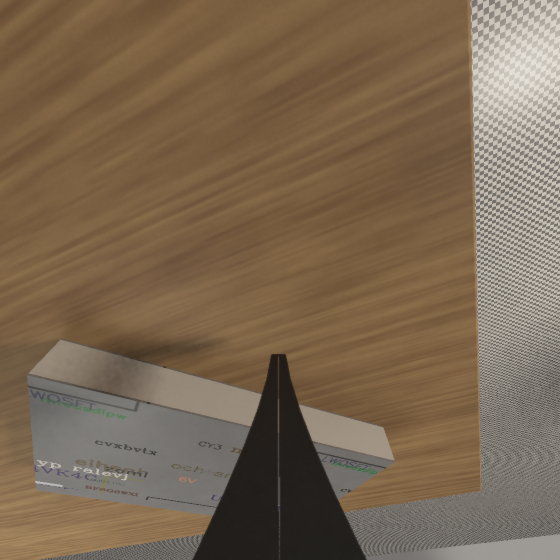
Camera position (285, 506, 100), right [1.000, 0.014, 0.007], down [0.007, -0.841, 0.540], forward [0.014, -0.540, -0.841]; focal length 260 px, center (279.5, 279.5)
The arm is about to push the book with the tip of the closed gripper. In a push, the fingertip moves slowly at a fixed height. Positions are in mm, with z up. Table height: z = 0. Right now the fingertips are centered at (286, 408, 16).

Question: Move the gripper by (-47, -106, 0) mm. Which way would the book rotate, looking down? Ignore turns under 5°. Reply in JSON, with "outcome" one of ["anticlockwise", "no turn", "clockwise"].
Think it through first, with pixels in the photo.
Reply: The push goes from (278, 358) to (208, 462).
In the photo, it goes mostly down.
The center of mass is at (209, 458). Projected to the push's height, it's at (207, 466).
The push's line passes through the center of mass.
Pushing down, through the center of mass, slides it with almost no turn.
Answer: {"outcome": "no turn"}

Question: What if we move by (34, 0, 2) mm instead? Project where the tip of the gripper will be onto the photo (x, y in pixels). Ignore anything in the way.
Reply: (351, 362)

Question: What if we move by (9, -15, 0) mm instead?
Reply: (296, 379)
